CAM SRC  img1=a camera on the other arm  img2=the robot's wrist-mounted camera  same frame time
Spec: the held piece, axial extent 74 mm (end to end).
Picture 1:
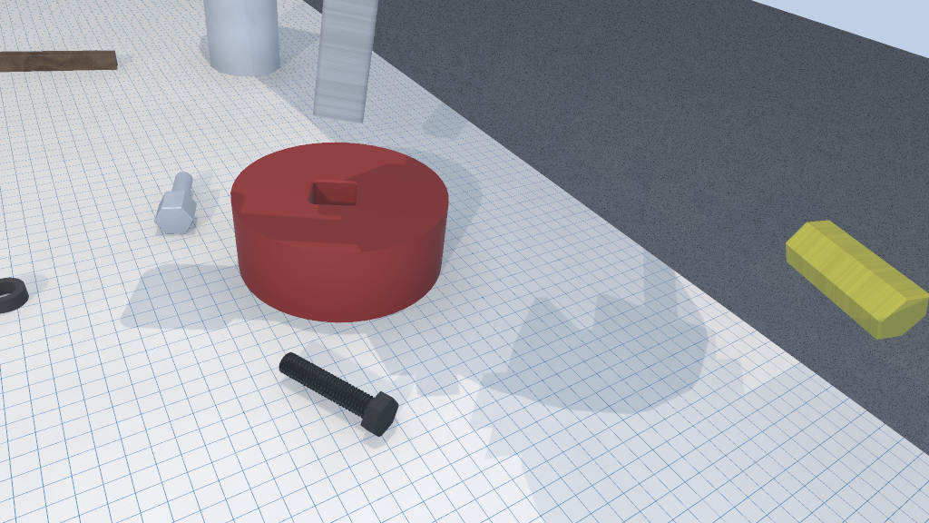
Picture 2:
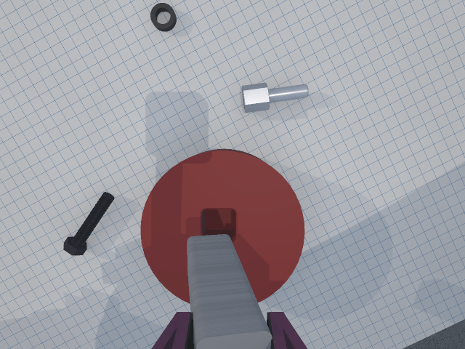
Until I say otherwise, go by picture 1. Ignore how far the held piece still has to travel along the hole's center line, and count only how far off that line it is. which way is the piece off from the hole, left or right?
right
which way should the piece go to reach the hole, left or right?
left
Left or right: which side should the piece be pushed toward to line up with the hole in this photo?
left
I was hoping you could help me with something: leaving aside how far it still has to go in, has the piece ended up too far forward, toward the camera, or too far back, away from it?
forward
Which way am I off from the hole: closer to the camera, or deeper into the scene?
Closer to the camera.
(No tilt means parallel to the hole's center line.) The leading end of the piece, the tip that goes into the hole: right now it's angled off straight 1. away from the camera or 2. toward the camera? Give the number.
2
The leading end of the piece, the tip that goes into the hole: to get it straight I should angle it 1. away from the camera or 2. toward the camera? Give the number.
1
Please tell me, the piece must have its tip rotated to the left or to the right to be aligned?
To the right.
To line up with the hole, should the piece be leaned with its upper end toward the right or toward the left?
Its upper end should be leaned toward the left.
